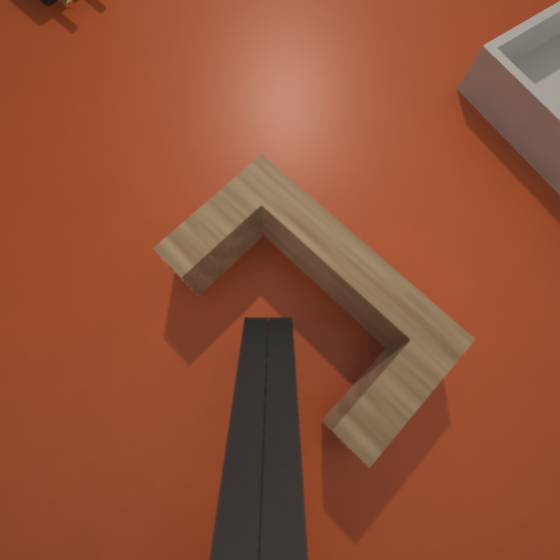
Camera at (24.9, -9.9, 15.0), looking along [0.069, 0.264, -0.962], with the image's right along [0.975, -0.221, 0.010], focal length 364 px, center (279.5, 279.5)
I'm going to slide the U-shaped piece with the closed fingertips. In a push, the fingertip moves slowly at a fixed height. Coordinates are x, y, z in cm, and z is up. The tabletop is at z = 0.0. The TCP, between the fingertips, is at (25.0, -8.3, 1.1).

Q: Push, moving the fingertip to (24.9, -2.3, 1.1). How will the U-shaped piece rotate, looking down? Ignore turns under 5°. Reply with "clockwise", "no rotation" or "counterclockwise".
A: clockwise
